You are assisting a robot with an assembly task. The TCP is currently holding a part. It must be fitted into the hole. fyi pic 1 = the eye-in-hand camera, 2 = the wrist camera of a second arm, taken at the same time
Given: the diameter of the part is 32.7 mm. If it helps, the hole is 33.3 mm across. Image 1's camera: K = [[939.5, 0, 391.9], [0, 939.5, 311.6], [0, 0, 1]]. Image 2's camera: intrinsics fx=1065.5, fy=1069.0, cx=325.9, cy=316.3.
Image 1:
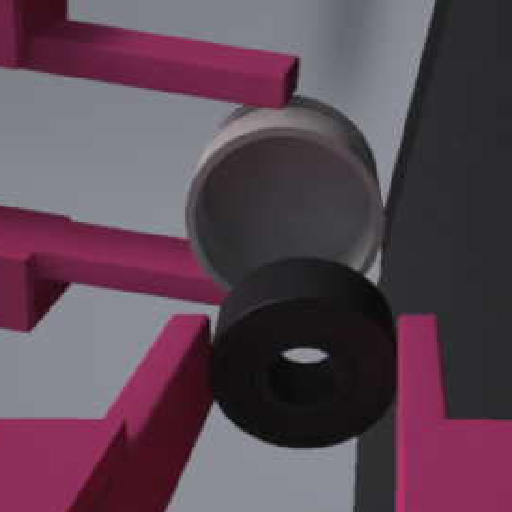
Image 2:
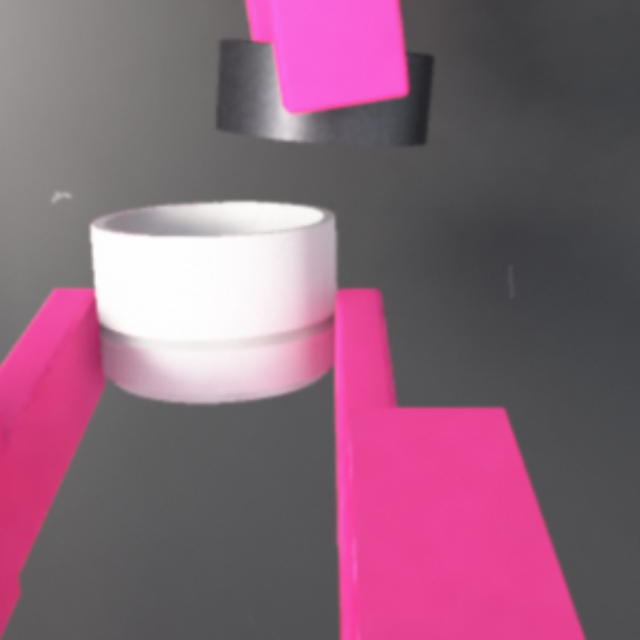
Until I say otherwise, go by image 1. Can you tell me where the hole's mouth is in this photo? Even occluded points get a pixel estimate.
[285, 223]

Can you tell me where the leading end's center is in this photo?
[305, 334]

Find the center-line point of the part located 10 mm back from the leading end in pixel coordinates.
[304, 366]

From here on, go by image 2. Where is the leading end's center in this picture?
[321, 135]

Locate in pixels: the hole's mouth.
[214, 218]

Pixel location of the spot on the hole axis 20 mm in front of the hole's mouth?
[208, 83]

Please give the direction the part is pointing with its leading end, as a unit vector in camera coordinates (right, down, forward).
[-0.07, 0.97, 0.23]

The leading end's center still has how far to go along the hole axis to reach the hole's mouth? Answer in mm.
11.7 mm

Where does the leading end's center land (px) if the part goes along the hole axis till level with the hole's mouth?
[323, 210]

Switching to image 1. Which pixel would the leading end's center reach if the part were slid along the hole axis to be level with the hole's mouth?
[306, 305]

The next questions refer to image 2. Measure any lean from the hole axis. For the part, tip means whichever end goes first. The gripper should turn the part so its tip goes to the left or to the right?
So the tip goes to the right.

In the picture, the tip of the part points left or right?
left

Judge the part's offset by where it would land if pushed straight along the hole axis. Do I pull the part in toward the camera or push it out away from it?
Pull it in toward the camera, 4.6 mm.

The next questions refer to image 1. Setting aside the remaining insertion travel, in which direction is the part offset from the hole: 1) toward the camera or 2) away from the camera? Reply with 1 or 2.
2

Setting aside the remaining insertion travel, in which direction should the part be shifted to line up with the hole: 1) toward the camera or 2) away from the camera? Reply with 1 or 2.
1
